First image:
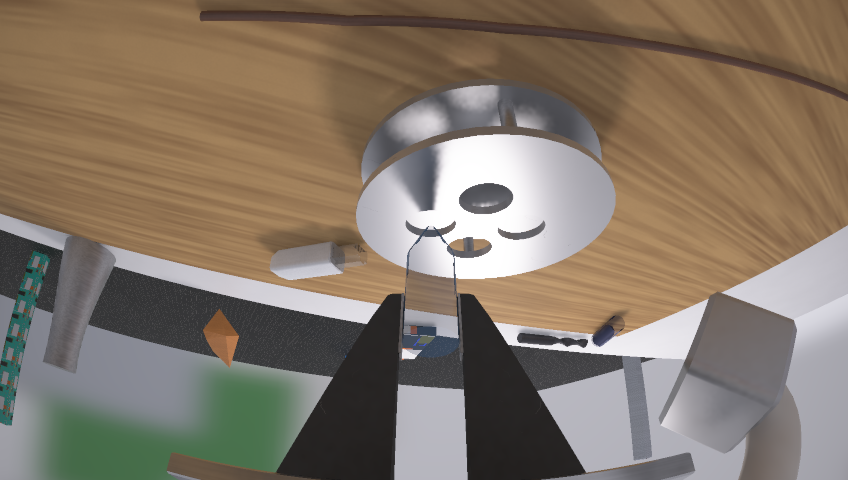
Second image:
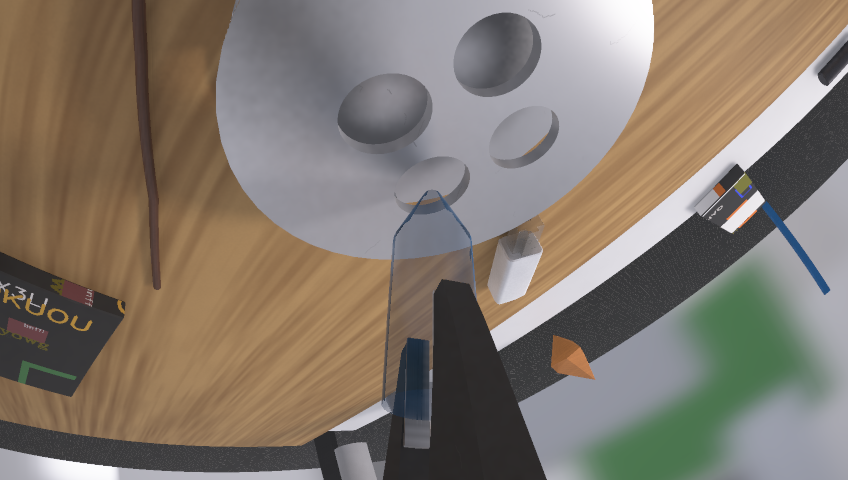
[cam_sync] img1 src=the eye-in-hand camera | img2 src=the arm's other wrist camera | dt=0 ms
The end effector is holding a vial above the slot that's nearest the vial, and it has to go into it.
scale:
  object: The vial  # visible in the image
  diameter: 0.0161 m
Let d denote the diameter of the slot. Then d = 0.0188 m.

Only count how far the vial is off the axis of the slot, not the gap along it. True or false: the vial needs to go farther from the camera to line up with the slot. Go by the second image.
True

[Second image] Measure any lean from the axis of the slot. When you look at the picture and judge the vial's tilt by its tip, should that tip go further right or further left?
The tip should go further left.

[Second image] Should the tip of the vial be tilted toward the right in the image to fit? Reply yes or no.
no

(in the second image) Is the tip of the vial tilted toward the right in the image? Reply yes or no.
yes

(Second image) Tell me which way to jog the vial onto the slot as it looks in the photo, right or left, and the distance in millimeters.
Right, 1.0 millimeters

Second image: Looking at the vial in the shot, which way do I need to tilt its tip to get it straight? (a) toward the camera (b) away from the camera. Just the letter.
a

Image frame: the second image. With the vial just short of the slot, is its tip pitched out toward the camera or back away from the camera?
Back away from the camera

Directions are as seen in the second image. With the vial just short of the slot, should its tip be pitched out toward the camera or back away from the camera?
Out toward the camera
